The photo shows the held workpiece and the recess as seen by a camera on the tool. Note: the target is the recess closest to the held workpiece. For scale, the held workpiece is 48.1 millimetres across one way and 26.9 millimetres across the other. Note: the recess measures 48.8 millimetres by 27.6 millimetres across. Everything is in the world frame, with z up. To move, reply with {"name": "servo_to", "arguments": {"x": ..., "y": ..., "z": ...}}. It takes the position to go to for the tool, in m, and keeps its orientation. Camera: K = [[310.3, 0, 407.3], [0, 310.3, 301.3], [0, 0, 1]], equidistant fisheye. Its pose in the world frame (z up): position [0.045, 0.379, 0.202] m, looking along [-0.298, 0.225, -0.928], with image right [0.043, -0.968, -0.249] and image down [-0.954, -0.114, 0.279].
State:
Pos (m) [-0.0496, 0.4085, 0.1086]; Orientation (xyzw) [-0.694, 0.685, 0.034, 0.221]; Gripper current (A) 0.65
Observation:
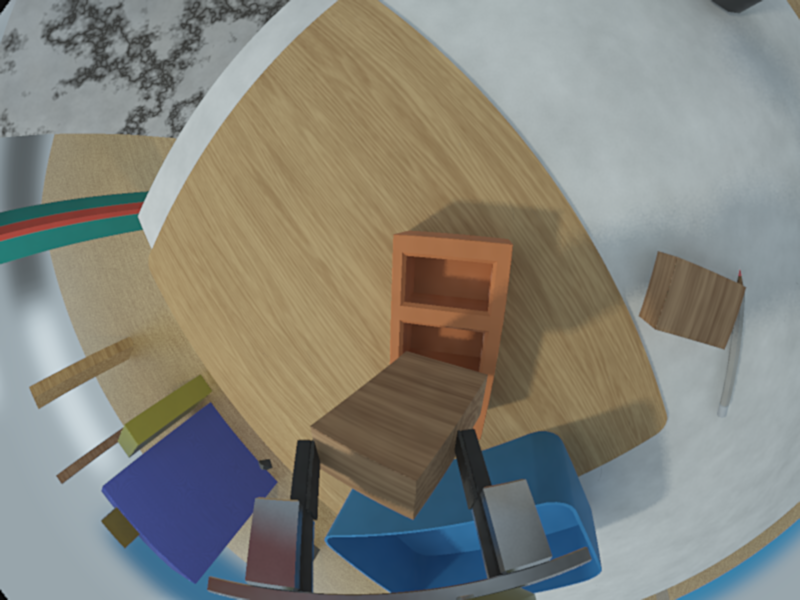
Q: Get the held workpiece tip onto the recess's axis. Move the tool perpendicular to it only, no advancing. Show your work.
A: Now at [-0.0496, 0.4085, 0.1086]
Move by [0.0107, 0.0053, 0.0000]
x: -0.0496 + 0.0107 = -0.0389
y: 0.4085 + 0.0053 = 0.4138
z: 0.1086 + 0.0000 = 0.1086
Final answer: {"name": "servo_to", "arguments": {"x": -0.0389, "y": 0.4138, "z": 0.1086}}

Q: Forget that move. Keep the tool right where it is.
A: {"name": "servo_to", "arguments": {"x": -0.0496, "y": 0.4085, "z": 0.1086}}
